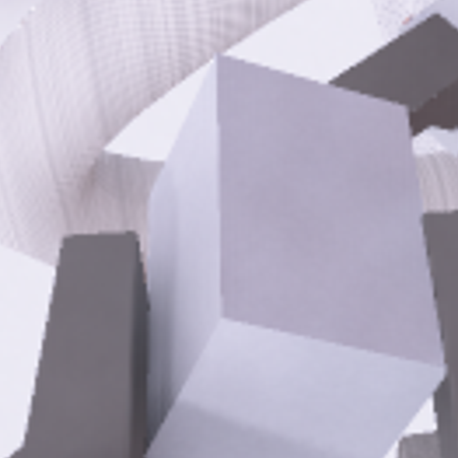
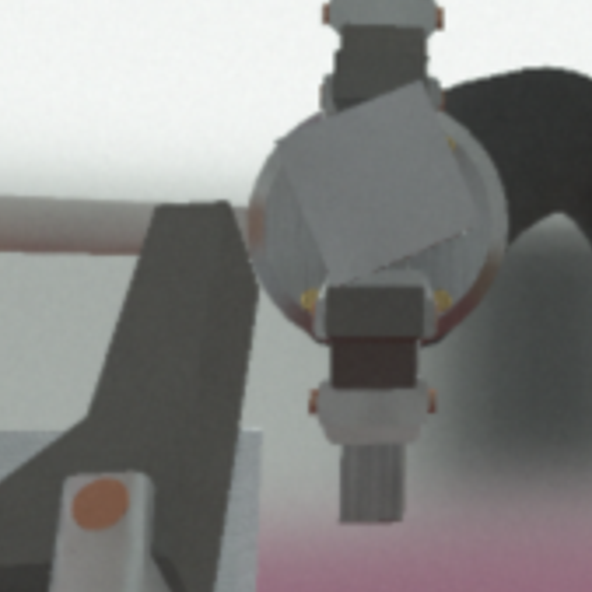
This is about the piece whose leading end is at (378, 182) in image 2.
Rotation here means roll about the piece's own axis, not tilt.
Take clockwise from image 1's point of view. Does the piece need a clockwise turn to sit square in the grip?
No

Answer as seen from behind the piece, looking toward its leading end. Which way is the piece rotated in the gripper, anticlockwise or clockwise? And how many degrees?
Clockwise, 24°

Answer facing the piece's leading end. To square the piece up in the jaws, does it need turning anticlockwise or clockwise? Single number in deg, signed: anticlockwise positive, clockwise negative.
-24

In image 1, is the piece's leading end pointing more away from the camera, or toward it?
Away
